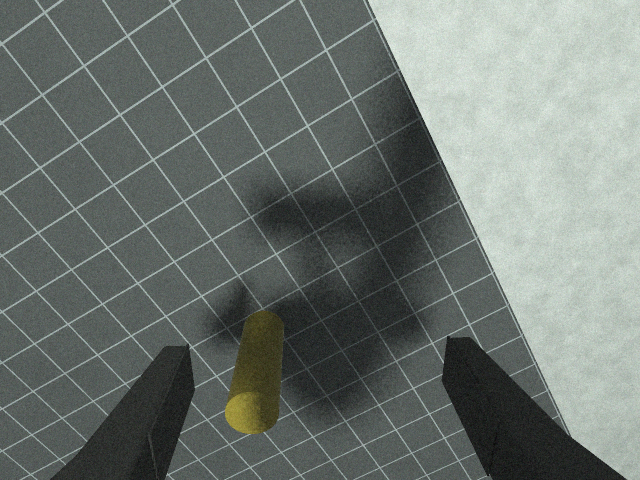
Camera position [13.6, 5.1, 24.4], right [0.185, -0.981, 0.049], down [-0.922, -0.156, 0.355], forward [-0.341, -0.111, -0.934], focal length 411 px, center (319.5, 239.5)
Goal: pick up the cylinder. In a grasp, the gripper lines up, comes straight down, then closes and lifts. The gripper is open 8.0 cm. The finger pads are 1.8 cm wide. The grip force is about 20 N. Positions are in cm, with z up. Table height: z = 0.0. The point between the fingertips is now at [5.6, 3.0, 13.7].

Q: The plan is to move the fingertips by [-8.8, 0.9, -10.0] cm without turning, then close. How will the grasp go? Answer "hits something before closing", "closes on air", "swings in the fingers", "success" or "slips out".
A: success

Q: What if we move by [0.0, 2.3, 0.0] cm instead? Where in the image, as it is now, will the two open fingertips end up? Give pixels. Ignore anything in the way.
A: [115, 357] and [374, 349]

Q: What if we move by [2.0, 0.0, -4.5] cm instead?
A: [223, 252] and [421, 248]
